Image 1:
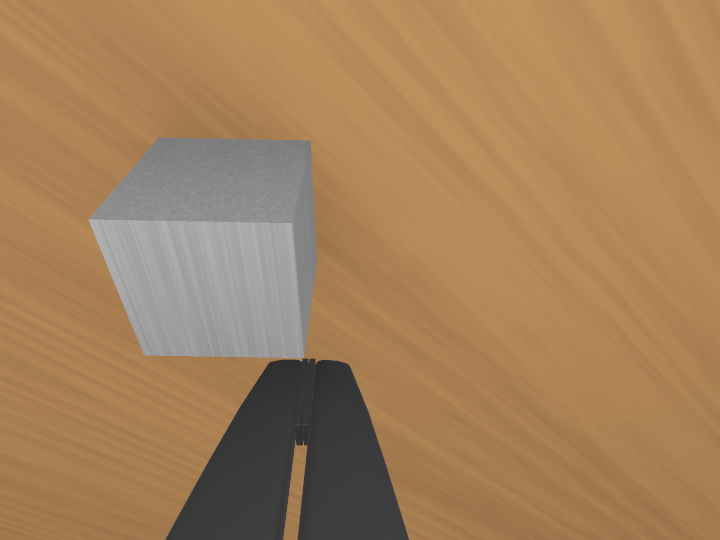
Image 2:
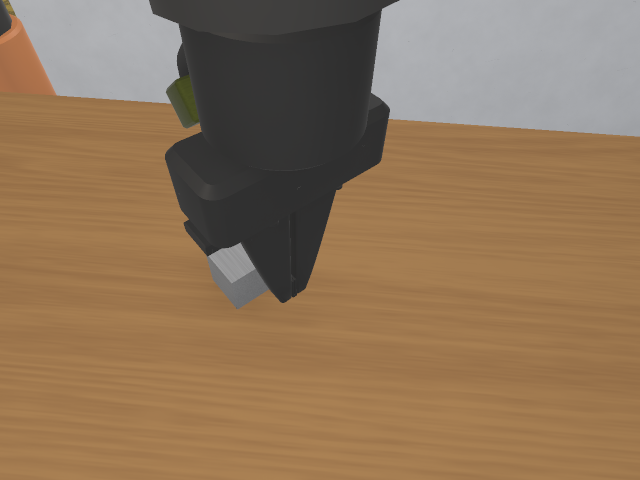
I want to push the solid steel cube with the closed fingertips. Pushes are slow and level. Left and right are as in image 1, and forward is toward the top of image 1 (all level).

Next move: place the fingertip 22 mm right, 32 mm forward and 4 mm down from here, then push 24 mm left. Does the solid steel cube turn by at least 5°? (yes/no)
no
